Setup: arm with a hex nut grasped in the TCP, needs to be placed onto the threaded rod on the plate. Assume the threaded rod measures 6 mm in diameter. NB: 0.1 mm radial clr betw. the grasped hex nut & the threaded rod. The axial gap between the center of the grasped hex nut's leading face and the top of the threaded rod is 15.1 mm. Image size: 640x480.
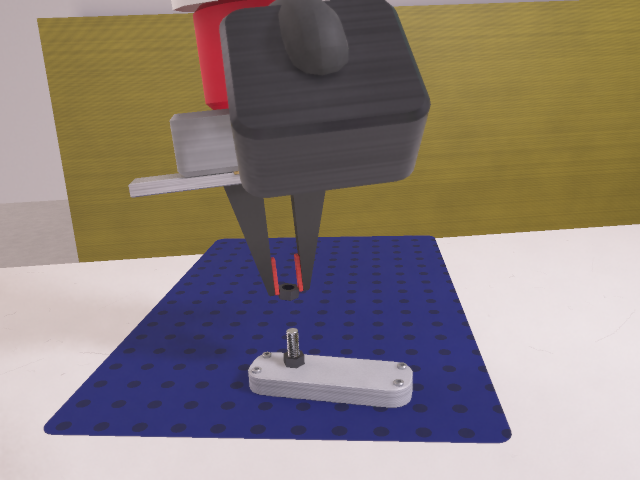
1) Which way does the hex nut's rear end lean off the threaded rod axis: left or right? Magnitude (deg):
4° right

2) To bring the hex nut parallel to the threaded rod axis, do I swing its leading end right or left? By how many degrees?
4° right

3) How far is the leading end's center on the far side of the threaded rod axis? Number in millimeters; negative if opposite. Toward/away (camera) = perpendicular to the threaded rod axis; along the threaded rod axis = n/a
8

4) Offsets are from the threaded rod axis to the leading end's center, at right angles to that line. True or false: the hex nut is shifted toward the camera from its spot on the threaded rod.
False

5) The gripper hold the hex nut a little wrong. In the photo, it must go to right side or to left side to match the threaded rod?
Right side

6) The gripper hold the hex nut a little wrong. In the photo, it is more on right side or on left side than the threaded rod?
Left side

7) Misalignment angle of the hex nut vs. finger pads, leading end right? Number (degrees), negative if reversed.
-7
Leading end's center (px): [288, 296]
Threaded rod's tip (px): [292, 330]
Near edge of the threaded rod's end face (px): [292, 333]
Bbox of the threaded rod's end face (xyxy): [286, 328, 298, 333]
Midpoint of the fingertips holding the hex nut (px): [288, 292]
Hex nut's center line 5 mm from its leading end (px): [288, 287]
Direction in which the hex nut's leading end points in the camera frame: [-0.04, 0.94, 0.33]
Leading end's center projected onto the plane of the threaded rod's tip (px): [289, 324]
